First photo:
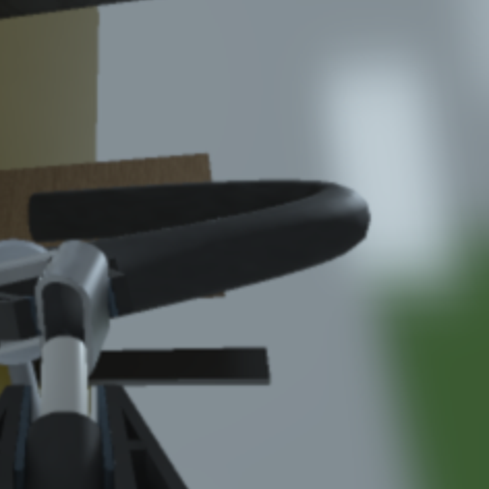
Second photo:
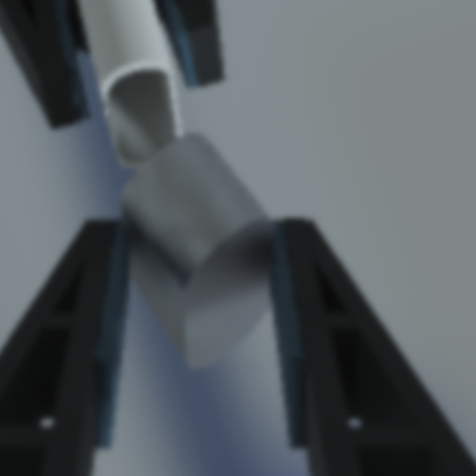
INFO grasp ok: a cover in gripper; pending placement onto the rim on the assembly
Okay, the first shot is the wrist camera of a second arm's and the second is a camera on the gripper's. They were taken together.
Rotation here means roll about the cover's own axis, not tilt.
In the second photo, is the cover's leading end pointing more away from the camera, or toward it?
away
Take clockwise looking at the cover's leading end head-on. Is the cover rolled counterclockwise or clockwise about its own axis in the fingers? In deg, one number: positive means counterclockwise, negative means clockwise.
-1
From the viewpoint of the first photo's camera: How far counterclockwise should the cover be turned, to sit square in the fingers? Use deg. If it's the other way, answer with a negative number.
1
